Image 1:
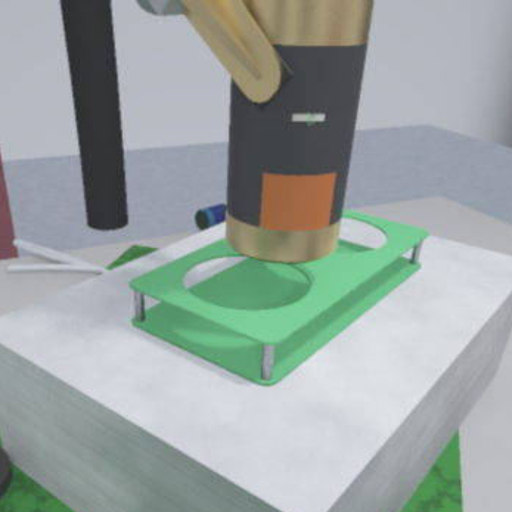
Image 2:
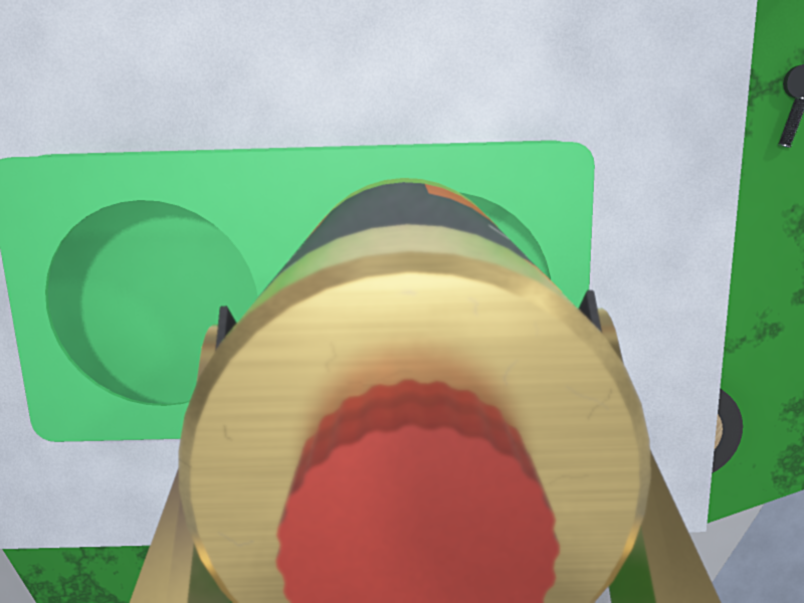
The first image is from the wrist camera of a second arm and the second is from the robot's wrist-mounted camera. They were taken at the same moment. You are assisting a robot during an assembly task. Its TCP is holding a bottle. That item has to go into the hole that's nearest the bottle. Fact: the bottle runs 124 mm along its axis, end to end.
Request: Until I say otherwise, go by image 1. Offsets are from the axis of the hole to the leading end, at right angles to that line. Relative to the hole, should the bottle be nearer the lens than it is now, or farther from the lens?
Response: Nearer
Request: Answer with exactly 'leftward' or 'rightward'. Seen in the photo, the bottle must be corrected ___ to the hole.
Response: leftward
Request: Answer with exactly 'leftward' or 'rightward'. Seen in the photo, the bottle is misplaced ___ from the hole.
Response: rightward
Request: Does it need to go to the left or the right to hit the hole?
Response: left
